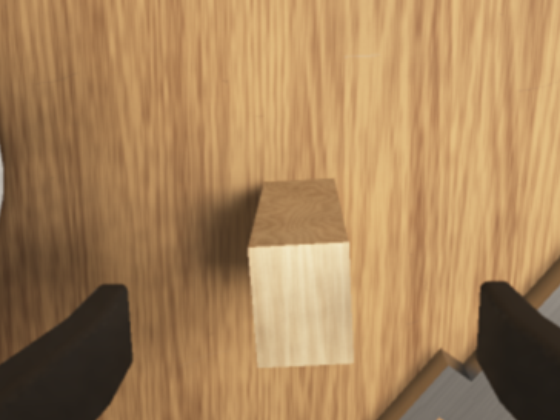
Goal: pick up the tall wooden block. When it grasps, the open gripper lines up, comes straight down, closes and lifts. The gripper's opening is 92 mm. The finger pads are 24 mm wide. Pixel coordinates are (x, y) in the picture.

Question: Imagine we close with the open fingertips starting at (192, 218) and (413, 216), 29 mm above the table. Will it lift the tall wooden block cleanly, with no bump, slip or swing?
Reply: Yes.
